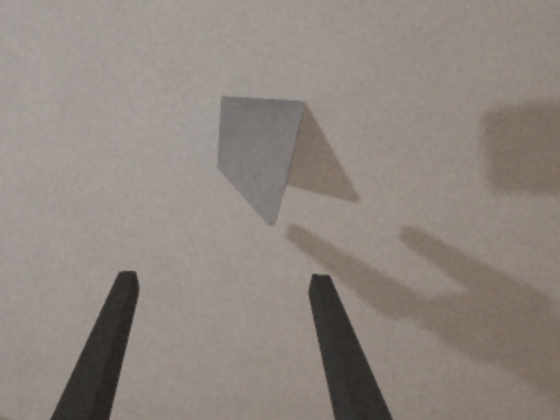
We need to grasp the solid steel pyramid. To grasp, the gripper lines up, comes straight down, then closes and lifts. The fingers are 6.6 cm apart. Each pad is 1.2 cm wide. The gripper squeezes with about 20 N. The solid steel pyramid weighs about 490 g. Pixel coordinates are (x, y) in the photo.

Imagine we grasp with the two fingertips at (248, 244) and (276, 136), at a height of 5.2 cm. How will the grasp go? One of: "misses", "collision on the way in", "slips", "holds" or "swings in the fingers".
holds
